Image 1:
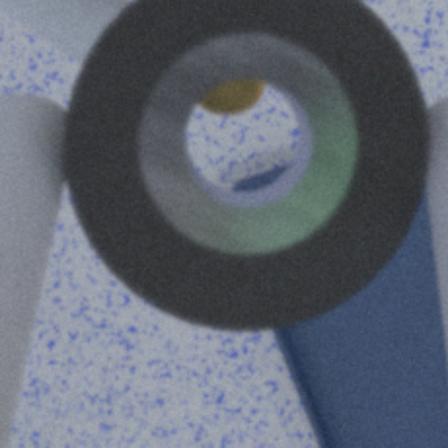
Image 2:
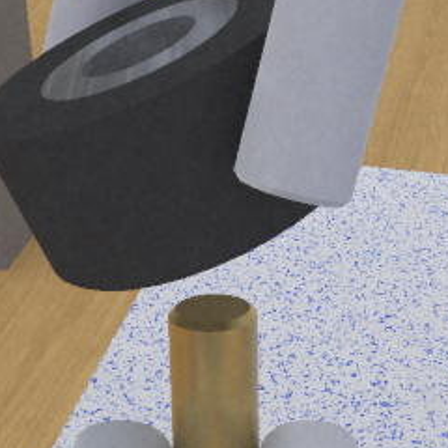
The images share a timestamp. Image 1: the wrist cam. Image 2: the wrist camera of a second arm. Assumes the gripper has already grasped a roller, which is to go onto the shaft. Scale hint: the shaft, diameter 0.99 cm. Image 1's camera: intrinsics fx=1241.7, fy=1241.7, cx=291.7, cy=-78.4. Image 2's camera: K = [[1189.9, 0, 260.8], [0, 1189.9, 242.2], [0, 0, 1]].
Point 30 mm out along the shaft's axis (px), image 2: [205, 33]

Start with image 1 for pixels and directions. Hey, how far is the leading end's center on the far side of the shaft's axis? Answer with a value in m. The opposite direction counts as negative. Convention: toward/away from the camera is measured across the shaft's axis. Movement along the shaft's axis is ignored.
0.0010
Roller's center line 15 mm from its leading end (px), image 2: [151, 72]
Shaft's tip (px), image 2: [212, 307]
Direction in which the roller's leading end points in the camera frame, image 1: [-0.07, 0.13, 0.99]

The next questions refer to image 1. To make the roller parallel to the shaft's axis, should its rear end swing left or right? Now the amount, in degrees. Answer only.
Left, 2°

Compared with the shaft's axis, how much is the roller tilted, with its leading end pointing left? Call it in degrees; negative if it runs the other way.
2
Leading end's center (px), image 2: [209, 193]
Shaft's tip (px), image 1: [226, 82]

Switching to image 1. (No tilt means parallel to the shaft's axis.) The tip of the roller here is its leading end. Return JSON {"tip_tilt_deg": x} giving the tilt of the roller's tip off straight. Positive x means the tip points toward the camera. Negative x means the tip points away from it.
{"tip_tilt_deg": -24}
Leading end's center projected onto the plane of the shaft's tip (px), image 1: [246, 92]
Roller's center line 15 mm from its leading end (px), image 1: [247, 141]
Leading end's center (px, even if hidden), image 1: [242, 135]
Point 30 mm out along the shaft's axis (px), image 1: [210, 199]
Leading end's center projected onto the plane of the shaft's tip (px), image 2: [212, 297]
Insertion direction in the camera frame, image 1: [0.00, -0.27, 0.96]

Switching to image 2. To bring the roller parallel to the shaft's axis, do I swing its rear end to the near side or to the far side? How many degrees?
Far side, 8°

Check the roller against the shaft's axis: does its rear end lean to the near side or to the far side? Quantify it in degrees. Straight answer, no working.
Near side, 8°
